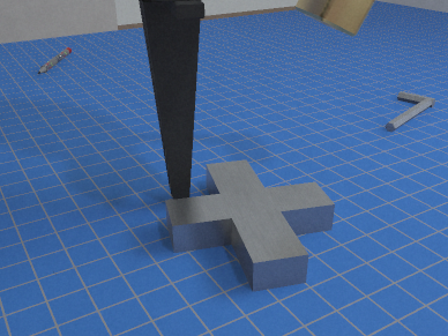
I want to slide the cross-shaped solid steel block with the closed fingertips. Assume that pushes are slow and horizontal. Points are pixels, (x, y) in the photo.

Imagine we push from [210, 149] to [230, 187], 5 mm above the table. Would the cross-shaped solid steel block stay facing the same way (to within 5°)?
Yes.
